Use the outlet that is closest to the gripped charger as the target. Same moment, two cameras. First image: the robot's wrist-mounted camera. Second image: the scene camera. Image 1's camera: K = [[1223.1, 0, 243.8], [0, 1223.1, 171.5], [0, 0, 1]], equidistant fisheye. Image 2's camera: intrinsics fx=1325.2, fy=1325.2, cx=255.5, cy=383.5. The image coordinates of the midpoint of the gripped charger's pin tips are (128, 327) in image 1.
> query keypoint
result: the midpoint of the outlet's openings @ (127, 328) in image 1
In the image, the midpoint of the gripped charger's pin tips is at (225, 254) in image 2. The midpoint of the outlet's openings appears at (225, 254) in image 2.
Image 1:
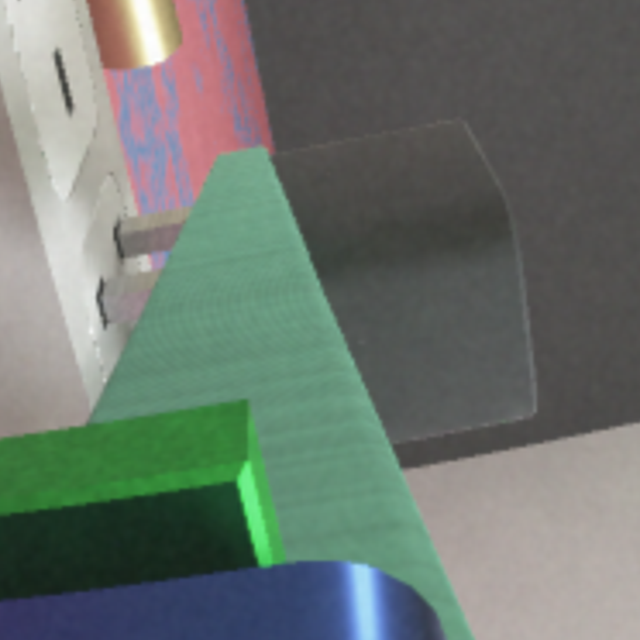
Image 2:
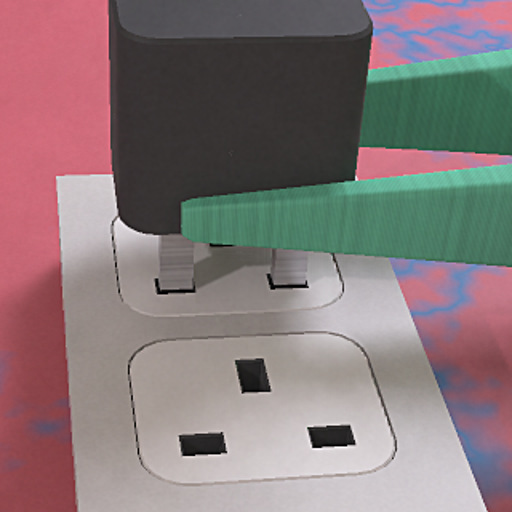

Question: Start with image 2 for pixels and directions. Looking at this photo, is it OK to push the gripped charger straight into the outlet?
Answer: Yes. It's lined up and straight, so push it straight in.
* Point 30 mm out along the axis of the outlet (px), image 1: (331, 291)
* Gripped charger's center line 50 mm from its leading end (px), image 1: (470, 264)
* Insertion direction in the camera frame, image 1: [-0.98, 0.18, 0.07]
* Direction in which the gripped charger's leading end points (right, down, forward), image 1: [-0.98, 0.19, 0.07]
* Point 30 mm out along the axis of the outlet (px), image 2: (231, 121)
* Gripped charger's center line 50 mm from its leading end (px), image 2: (236, 18)
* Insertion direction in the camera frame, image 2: [-0.06, 0.76, 0.65]
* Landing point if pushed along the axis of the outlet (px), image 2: (225, 255)
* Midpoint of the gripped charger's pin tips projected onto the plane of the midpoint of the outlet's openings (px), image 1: (127, 327)
